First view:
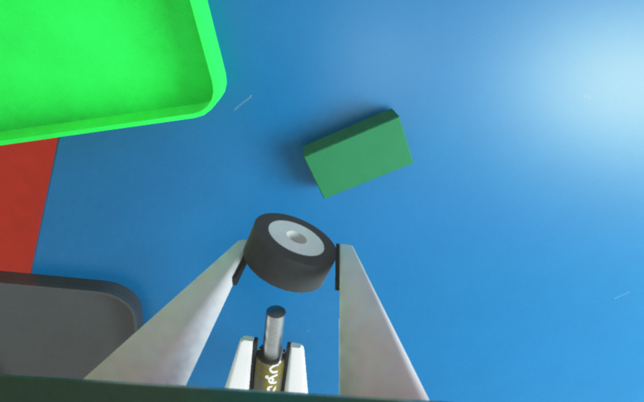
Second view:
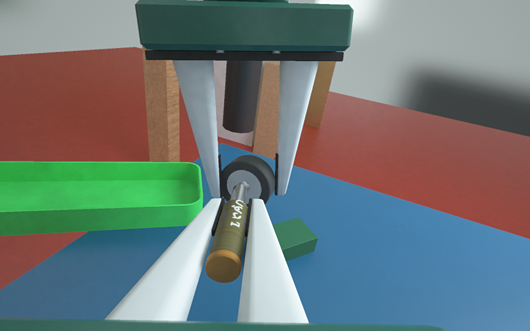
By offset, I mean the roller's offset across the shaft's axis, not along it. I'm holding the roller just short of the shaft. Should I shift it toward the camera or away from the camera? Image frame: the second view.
I should shift it toward the camera.
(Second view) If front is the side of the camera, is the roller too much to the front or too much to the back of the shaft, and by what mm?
Too much to the back, 8 mm.
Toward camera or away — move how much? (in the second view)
8 mm toward the camera.
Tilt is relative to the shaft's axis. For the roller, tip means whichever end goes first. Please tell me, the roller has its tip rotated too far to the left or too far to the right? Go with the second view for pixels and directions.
Too far to the left.
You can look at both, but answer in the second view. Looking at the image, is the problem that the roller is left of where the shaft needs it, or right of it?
It's right of it.
